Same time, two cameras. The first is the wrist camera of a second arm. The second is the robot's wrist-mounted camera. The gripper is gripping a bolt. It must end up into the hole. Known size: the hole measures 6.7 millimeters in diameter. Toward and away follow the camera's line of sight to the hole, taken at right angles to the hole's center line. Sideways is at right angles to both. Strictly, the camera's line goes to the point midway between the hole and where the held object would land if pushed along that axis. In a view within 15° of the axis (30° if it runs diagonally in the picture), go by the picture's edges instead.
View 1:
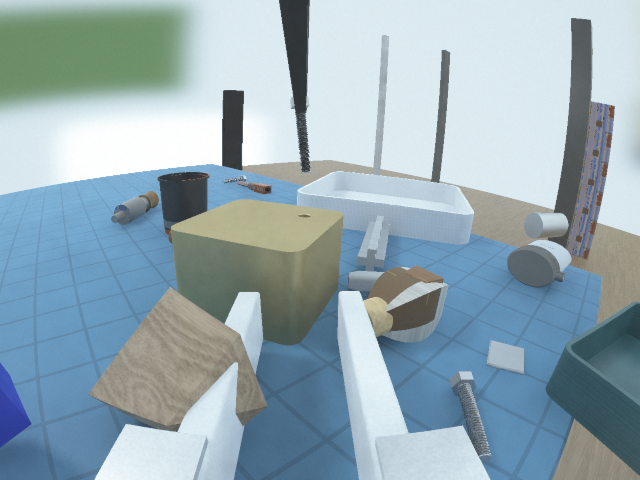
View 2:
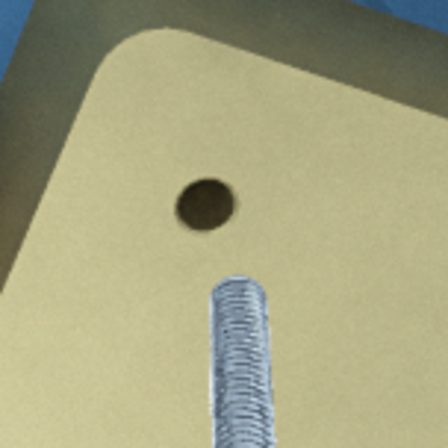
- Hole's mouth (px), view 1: [304, 215]
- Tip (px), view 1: [306, 172]
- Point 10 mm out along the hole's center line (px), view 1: [305, 197]
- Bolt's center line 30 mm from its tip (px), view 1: [300, 117]
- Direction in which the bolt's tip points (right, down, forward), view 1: [0.09, 0.98, 0.18]
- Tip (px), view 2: [238, 297]
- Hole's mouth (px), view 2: [206, 207]
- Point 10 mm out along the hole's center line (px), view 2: [223, 242]
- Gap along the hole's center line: 23.4 mm
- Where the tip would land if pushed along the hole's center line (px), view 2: [197, 208]
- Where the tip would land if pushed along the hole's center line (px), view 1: [304, 214]

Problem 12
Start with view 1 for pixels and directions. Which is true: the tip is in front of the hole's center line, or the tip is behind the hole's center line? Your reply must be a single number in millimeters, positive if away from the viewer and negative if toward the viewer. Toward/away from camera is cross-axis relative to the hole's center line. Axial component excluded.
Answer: +1.0

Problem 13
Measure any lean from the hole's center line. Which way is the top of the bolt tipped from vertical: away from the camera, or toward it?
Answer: away

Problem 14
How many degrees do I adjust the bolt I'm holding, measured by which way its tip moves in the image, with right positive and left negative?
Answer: -8°

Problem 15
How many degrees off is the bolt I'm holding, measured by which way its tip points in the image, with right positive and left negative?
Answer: 8°
